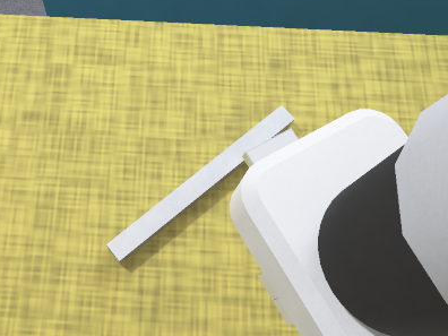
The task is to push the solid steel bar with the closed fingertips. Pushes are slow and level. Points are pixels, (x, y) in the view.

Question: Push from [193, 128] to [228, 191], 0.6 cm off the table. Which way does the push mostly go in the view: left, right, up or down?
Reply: down

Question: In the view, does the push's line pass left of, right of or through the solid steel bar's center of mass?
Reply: Right of it

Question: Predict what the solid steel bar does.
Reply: It slides, and turns clockwise by about 25° (seen from above).
